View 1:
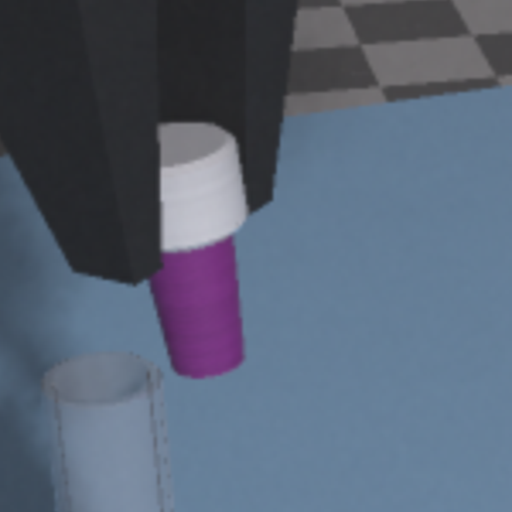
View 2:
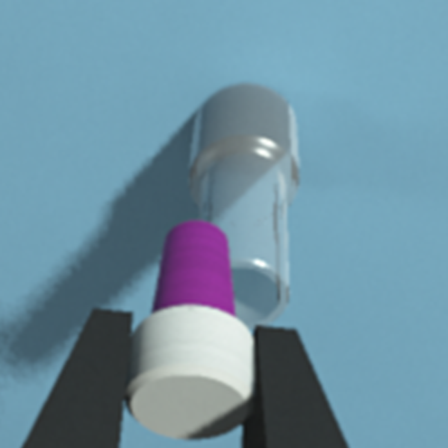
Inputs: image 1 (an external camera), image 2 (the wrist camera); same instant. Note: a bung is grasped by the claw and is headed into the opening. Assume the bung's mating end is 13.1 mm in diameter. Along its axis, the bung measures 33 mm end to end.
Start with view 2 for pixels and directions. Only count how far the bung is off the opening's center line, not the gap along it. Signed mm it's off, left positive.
8.1 mm
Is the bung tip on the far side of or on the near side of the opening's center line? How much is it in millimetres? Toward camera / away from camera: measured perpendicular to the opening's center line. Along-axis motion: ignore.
Near side, 13.4 mm
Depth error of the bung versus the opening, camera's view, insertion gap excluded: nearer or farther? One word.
nearer
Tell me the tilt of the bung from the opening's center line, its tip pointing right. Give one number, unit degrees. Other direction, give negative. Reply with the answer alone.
-2
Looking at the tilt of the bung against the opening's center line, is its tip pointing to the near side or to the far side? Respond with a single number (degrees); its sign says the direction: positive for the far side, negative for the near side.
-5
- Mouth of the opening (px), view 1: (101, 377)
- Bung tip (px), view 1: (208, 361)
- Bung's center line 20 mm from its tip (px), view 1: (184, 232)
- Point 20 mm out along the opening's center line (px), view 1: (87, 250)
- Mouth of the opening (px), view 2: (240, 297)
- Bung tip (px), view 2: (196, 244)
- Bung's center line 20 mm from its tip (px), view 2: (192, 337)
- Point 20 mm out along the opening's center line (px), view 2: (238, 381)
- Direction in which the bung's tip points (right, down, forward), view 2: [0.06, -0.77, 0.63]
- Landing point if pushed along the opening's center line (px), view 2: (196, 236)
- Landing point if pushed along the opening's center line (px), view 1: (209, 374)
